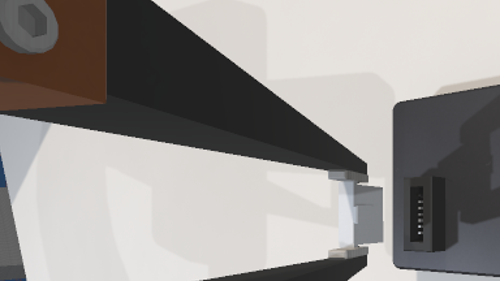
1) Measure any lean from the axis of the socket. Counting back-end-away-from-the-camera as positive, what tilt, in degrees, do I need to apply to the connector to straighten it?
10 degrees
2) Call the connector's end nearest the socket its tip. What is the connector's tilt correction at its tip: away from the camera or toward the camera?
The tip needs 10° toward the camera.
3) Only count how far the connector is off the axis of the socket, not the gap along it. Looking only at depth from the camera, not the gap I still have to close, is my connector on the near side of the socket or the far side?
It's on the far side.
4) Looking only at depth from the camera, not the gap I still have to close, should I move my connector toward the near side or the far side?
Toward the near side.
